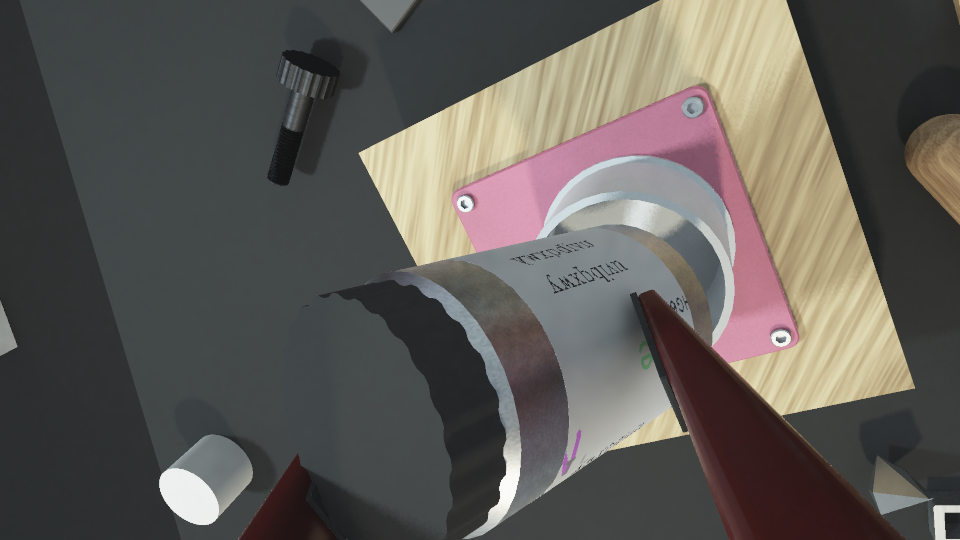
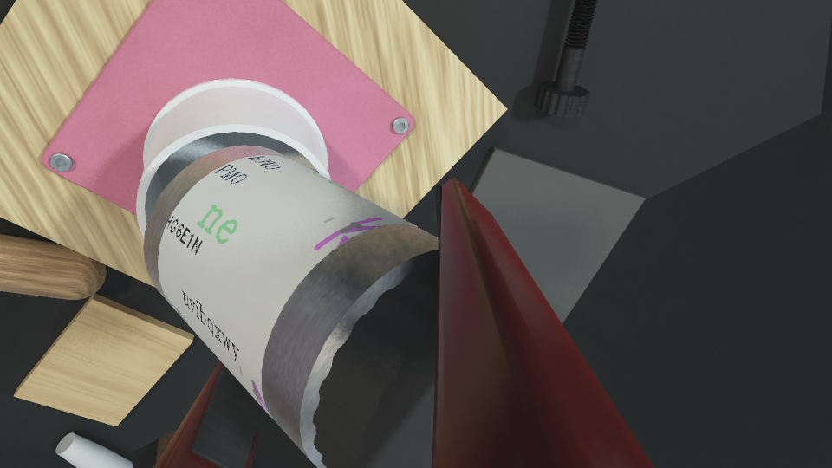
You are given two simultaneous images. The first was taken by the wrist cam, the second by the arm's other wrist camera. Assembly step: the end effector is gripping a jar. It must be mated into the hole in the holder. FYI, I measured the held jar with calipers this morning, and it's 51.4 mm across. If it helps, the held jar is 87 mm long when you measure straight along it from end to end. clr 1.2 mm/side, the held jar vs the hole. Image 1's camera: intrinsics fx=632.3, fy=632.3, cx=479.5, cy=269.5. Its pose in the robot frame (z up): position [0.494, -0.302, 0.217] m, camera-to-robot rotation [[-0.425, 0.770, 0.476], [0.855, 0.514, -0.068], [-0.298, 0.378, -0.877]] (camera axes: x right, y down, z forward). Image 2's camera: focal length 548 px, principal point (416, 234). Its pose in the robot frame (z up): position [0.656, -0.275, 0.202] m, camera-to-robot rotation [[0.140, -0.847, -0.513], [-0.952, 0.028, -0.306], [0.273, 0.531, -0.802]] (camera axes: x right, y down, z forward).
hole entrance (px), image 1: (624, 290)
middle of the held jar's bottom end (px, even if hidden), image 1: (623, 318)
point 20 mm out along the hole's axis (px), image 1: (616, 322)
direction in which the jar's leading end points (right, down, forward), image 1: [0.69, -0.17, 0.70]
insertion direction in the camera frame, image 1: [0.30, -0.38, 0.88]
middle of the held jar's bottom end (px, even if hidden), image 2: (235, 230)
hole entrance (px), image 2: (241, 214)
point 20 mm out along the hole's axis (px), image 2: (243, 250)
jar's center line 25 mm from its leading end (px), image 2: (281, 267)
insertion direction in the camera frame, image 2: [-0.27, -0.53, 0.80]
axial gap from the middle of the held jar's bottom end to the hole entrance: 12.3 mm
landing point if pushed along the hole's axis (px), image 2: (234, 209)
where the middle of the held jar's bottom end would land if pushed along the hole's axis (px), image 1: (627, 299)
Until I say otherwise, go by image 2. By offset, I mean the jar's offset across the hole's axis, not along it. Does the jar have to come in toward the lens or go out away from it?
out
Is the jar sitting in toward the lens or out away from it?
in
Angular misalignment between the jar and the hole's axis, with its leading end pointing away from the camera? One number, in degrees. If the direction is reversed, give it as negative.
6
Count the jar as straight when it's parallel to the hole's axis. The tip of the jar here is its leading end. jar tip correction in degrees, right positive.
27
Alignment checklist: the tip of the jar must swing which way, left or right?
right
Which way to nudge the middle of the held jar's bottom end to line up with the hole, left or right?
right
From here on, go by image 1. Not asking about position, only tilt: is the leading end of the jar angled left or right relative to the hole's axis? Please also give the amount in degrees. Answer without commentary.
27° right
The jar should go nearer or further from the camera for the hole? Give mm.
Nearer, 2.4 mm.
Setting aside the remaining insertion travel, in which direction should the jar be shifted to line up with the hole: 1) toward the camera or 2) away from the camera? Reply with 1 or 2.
1
